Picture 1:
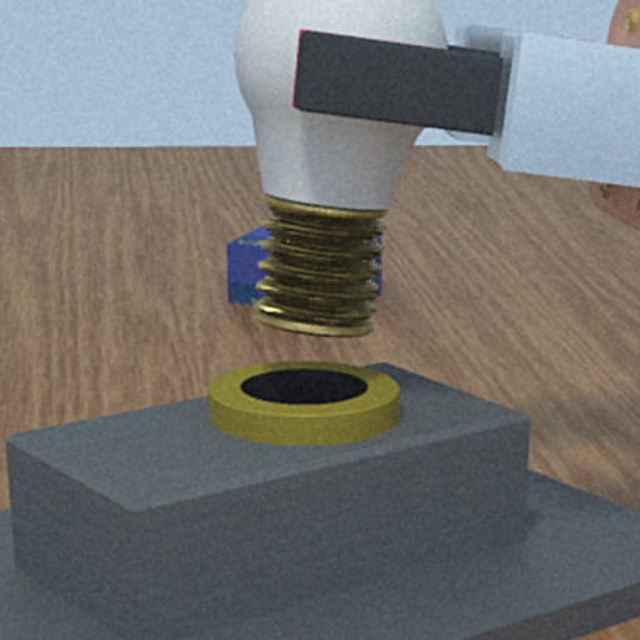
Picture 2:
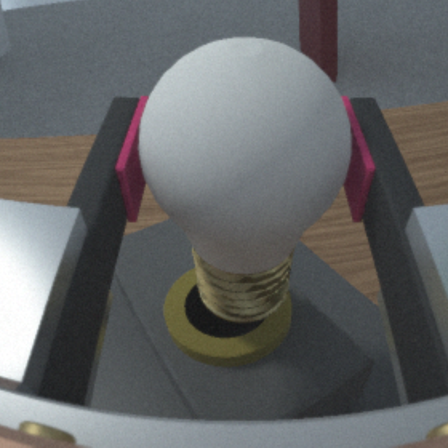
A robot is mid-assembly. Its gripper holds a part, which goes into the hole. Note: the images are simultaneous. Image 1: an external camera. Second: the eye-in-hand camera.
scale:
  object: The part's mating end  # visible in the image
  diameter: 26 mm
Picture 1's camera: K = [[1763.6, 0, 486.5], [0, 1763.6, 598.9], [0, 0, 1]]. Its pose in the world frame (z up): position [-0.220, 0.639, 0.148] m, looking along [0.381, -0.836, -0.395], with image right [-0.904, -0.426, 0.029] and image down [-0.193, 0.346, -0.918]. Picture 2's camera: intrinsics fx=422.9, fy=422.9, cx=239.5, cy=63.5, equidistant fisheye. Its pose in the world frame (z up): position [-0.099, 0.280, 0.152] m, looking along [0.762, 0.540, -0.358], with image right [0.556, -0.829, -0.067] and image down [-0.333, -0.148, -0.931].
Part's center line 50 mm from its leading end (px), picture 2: (244, 155)
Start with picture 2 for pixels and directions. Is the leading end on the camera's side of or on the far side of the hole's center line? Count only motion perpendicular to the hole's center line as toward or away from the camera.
Camera's side
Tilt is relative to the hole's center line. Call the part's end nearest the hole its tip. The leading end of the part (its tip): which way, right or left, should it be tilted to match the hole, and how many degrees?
Right, 3°
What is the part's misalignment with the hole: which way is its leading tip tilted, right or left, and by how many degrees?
Left, 3 degrees
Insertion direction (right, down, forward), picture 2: [0.07, 0.93, 0.36]
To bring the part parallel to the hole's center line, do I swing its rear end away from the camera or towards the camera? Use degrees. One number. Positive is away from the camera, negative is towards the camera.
7
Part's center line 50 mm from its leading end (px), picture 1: (340, 76)
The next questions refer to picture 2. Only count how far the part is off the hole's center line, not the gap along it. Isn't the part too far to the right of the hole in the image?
Yes
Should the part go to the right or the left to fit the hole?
It should go to the left.
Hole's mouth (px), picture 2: (227, 303)
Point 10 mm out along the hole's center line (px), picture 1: (303, 339)
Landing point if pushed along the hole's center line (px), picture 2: (245, 308)
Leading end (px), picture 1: (313, 325)
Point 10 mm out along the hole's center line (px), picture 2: (224, 283)
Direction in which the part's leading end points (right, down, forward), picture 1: [-0.14, 0.94, 0.31]
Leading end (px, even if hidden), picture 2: (242, 286)
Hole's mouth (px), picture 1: (304, 386)
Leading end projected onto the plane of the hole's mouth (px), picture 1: (314, 378)
